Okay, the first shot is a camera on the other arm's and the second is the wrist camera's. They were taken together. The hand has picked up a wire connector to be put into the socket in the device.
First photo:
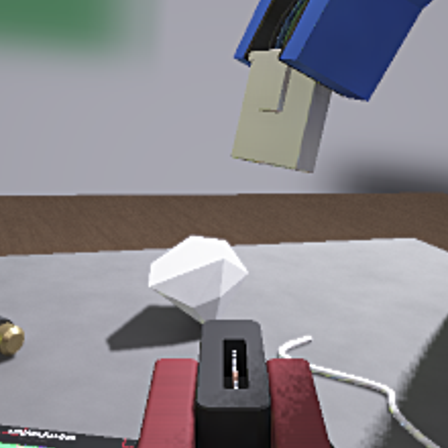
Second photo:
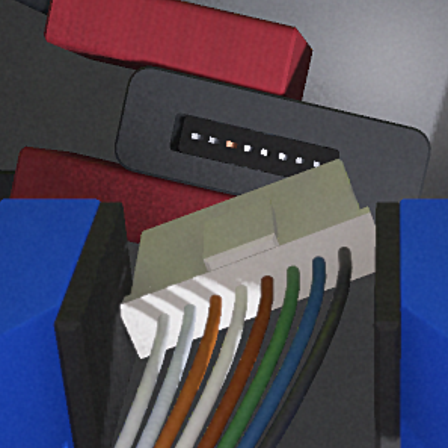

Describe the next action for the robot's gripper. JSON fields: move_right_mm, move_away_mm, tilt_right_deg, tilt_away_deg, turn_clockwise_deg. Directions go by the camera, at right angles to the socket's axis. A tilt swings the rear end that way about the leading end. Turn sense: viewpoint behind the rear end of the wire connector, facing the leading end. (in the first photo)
{"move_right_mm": -7.0, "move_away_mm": -4.7, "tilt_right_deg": -12, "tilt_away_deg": -9, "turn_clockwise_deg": 33}

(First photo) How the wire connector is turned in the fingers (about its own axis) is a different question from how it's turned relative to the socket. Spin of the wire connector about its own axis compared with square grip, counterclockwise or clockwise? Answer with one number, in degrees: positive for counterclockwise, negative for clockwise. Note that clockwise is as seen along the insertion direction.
19
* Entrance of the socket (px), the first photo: (235, 361)
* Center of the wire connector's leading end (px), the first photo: (269, 165)
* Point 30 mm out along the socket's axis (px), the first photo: (235, 229)
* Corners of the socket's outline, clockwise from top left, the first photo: (222, 339), (245, 339), (249, 388), (222, 388)
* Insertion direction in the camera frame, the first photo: [0.00, 0.98, 0.21]
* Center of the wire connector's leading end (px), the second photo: (248, 215)
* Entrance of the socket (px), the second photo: (254, 150)
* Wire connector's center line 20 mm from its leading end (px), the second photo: (253, 272)
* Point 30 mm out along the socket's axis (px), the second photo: (234, 144)
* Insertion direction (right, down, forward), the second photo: [-0.02, -0.09, 1.00]
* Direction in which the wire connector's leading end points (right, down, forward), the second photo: [-0.12, -0.33, 0.94]
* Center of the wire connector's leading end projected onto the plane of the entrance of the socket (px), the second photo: (273, 207)
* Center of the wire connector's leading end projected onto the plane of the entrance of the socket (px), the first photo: (266, 353)
